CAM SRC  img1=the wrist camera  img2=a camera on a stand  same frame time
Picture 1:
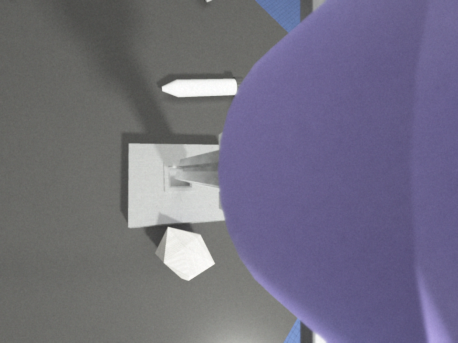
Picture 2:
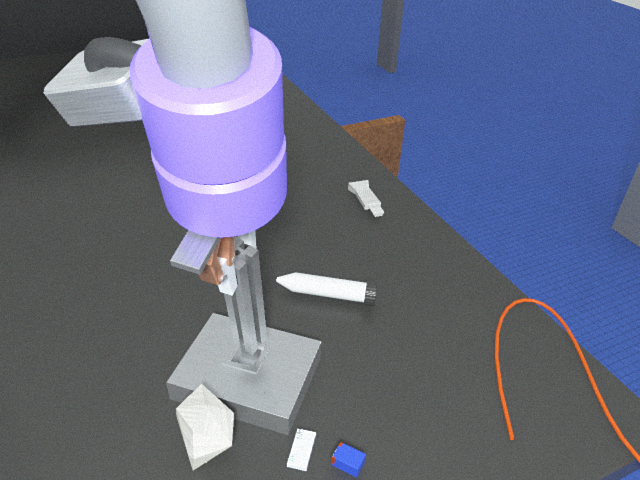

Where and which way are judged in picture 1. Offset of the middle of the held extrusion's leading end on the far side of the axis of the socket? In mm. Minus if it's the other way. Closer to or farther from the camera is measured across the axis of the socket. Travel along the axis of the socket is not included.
+2
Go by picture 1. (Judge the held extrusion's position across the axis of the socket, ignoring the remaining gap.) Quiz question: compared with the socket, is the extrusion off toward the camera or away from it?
Away from it
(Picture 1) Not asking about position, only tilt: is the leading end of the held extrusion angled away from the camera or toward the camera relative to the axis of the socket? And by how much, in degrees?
Away, 12°
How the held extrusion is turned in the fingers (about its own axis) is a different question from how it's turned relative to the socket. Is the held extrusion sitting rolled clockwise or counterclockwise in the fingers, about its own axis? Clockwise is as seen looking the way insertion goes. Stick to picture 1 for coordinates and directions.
Clockwise
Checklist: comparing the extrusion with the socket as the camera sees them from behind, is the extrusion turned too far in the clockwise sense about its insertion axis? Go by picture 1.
Yes
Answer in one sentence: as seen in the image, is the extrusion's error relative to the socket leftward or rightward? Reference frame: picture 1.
Its error is rightward.
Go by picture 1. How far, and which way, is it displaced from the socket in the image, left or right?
5 mm right
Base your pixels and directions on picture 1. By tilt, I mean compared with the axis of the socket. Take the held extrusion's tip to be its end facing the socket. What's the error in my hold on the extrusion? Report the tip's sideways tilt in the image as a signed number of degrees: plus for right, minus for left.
-11°
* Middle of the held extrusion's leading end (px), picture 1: (186, 171)
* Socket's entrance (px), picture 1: (180, 176)
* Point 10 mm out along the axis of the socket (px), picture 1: (181, 174)
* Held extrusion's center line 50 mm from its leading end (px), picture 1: (200, 171)
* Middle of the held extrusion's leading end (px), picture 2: (250, 340)
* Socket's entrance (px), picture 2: (246, 353)
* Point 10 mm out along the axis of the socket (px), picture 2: (245, 346)
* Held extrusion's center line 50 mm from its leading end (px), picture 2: (246, 311)
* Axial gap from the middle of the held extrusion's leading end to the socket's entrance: 19 mm
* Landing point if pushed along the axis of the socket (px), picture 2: (251, 355)
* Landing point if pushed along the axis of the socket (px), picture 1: (184, 176)
